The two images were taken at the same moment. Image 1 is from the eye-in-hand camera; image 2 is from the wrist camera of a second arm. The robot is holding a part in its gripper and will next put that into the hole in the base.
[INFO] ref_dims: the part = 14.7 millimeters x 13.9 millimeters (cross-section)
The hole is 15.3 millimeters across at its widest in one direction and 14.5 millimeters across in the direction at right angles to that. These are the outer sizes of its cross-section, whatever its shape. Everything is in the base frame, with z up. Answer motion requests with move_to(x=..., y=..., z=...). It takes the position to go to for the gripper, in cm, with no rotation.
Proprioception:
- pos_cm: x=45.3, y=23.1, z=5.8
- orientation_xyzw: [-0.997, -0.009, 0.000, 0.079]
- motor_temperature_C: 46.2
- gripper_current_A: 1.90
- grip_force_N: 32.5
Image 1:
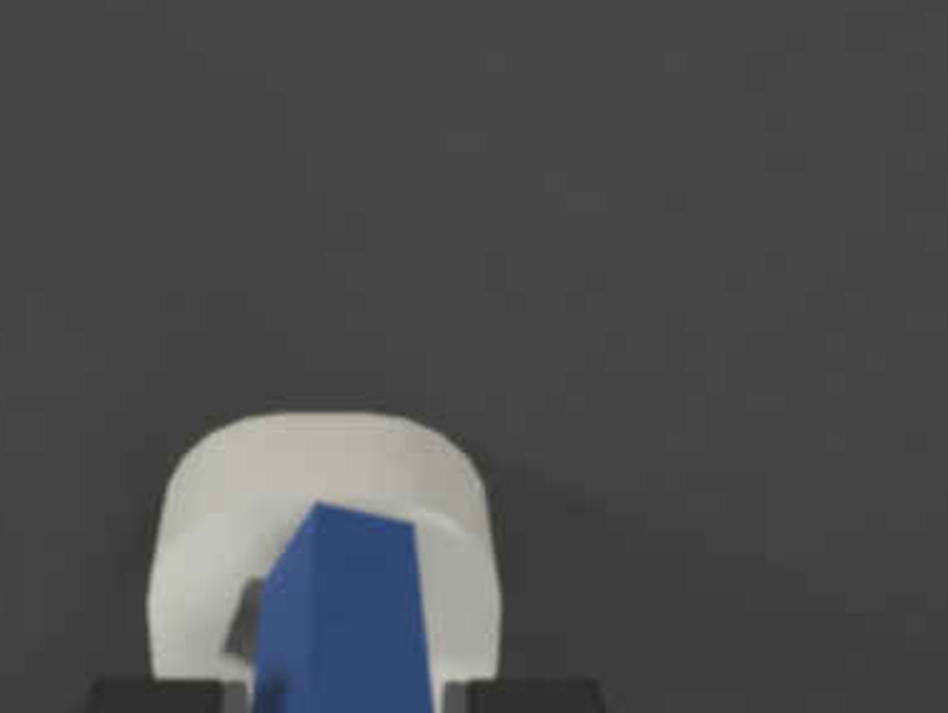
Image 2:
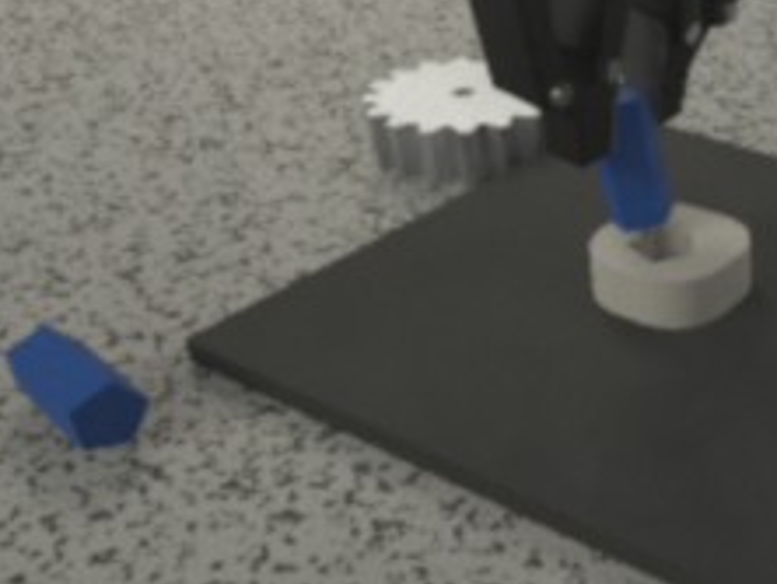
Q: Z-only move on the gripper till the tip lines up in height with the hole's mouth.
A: move_to(x=45.3, y=23.1, z=5.6)
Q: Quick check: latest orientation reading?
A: [-0.997, -0.009, 0.000, 0.079]
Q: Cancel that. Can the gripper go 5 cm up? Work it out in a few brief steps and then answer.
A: Now at x=45.3, y=23.1, z=5.8
Move by x=0.0, y=0.0, z=5.0
x: 45.3 + 0.0 = 45.3
y: 23.1 + 0.0 = 23.1
z: 5.8 + 5.0 = 10.8
So: move_to(x=45.3, y=23.1, z=10.8)
